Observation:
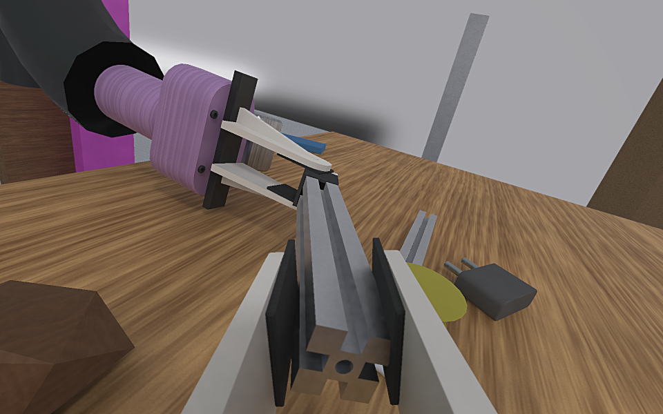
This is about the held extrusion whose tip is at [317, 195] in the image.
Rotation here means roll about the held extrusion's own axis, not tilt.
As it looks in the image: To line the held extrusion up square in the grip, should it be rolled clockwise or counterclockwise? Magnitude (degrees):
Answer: counterclockwise, 20 deg
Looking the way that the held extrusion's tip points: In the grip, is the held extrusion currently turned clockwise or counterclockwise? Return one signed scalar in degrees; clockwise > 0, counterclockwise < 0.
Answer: 20
